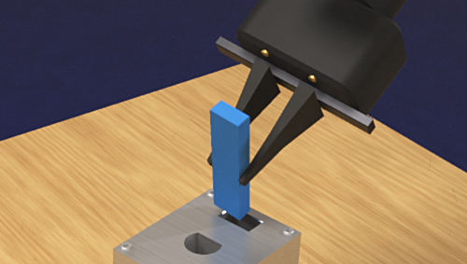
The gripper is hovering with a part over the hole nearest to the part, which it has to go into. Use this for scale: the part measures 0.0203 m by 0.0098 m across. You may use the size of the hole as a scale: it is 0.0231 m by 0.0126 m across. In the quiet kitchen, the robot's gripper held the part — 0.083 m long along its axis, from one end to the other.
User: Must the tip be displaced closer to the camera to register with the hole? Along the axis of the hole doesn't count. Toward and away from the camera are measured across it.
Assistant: Yes

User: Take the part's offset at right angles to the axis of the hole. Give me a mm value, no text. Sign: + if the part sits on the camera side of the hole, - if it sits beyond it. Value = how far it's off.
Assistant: -6.0

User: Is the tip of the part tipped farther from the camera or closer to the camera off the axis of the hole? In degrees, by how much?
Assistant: Farther, 17°

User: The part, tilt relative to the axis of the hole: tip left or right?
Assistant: Right

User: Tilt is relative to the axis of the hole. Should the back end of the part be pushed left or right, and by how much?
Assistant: Right, 3°
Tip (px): [231, 207]
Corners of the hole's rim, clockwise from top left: [218, 215], [232, 207], [262, 221], [248, 230]
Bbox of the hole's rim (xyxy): [218, 207, 262, 230]
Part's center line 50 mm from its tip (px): [230, 152]
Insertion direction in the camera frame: [-0.01, 0.83, 0.56]
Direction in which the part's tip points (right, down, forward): [0.07, 0.64, 0.77]
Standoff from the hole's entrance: 3.6 mm
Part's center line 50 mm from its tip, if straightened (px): [235, 136]
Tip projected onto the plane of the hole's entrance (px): [231, 212]
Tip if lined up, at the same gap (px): [240, 213]
